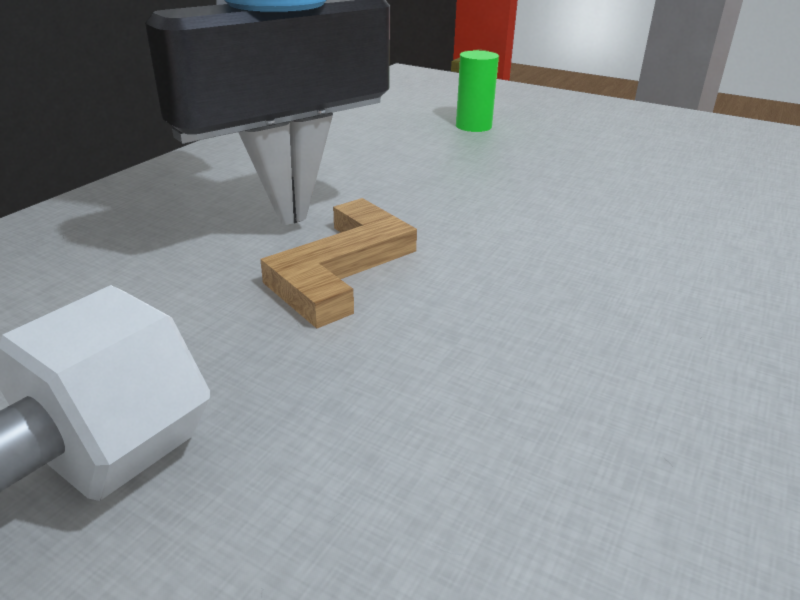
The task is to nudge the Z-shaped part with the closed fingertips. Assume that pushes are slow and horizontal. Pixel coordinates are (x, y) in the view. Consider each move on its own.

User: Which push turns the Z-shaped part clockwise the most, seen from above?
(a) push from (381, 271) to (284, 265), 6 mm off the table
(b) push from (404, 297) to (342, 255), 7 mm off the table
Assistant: (a)
